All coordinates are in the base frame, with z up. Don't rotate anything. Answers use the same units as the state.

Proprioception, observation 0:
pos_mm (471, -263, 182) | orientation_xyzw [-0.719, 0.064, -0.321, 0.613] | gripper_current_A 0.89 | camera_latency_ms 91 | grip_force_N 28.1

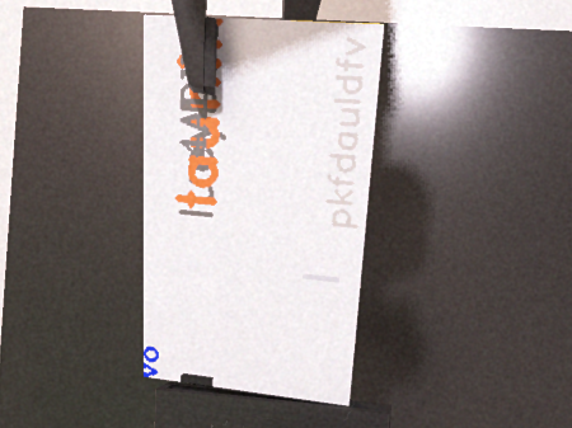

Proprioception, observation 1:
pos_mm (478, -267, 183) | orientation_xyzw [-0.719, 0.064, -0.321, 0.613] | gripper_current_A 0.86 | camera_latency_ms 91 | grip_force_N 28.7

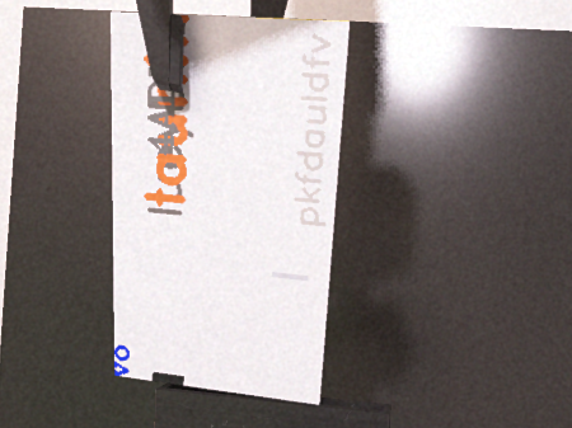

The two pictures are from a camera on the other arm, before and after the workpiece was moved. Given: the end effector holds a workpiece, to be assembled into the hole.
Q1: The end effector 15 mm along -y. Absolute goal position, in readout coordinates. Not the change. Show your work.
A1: Now at (478, -267, 183)
Move by (0, -15, 0)
x: 478 + 0 = 478
y: -267 - 15 = -282
z: 183 + 0 = 183
Final answer: (478, -282, 183)
